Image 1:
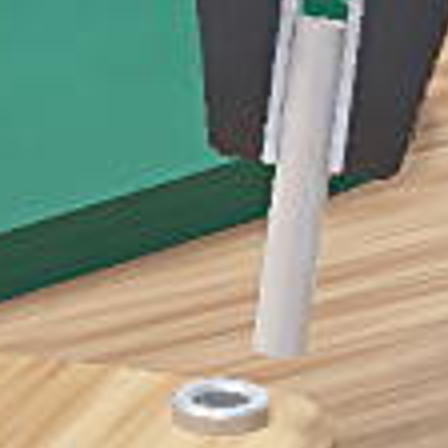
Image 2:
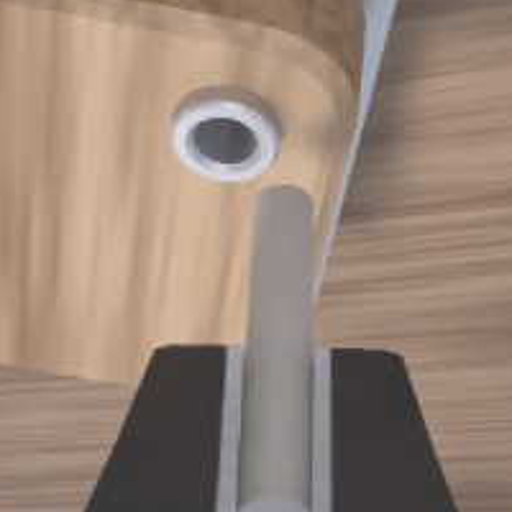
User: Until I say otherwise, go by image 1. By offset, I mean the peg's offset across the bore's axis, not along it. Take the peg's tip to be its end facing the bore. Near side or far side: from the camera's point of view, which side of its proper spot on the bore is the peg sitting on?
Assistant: Near side
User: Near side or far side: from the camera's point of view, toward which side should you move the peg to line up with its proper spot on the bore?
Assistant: Far side
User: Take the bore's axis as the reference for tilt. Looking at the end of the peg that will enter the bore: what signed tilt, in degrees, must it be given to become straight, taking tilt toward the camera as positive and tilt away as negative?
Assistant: -4°
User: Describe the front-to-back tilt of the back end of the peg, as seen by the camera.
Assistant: Leaning away from the camera
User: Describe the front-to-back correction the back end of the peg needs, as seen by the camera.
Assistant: Leaning toward the camera
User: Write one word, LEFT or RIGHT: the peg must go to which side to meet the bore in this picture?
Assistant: LEFT
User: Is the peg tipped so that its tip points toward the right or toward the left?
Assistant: Its tip points toward the left.
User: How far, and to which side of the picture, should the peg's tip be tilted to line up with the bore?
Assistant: 5° to the right
